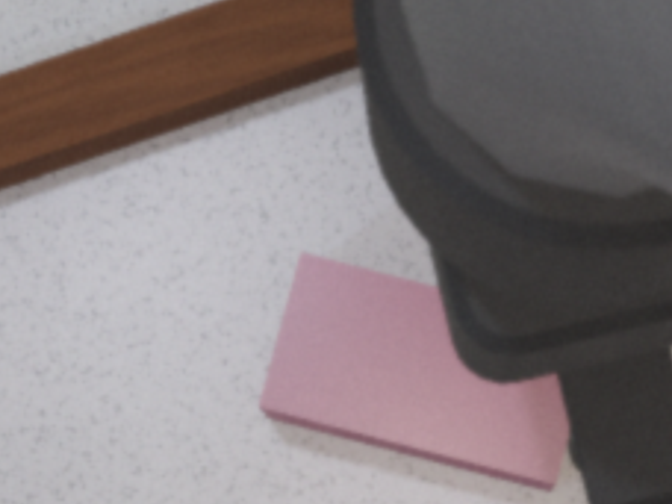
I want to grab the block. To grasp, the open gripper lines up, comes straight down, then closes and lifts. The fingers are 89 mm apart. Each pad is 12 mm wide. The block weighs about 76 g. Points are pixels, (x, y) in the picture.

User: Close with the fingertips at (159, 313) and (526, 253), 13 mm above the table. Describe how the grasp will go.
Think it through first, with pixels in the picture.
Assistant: Way in: clear.
The fingers overlap it by 19 mm from their tips.
They meet a corner or a slope.
That's too steep for friction to hold.
Answer: It slips out as the fingers close.
